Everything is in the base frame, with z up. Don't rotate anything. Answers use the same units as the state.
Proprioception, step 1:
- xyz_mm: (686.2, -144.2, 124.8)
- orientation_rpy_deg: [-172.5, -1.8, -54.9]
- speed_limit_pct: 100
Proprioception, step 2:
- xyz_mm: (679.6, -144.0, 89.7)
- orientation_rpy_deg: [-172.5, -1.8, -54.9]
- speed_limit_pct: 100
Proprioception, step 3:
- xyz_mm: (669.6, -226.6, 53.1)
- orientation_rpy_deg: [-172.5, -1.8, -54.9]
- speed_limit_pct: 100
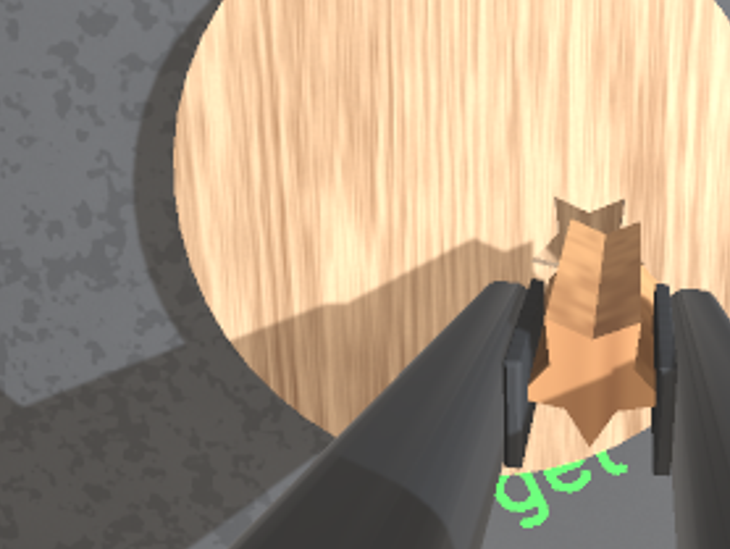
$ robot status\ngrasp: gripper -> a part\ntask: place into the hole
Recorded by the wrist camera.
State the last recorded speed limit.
100%

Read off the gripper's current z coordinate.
53.1

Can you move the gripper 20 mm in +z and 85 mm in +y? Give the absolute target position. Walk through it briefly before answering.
Now at (669.6, -226.6, 53.1)
Move by (0.0, 85.0, 20.0)
x: 669.6 + 0.0 = 669.6
y: -226.6 + 85.0 = -141.6
z: 53.1 + 20.0 = 73.1
=> (669.6, -141.6, 73.1)
